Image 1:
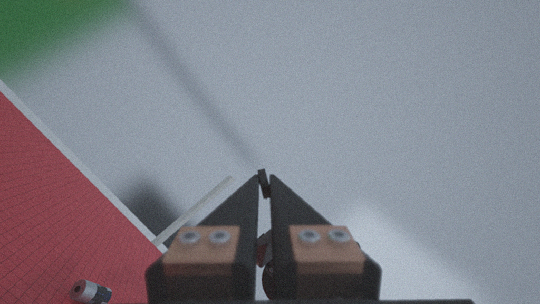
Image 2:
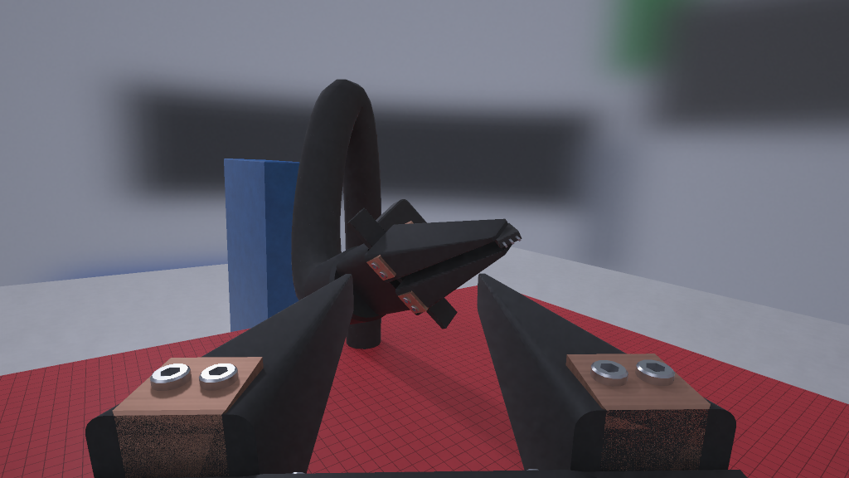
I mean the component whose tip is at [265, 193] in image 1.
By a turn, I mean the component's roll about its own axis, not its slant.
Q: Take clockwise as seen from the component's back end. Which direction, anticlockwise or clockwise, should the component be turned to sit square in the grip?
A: Clockwise

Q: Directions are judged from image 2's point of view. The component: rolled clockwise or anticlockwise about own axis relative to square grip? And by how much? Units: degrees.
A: 14° clockwise
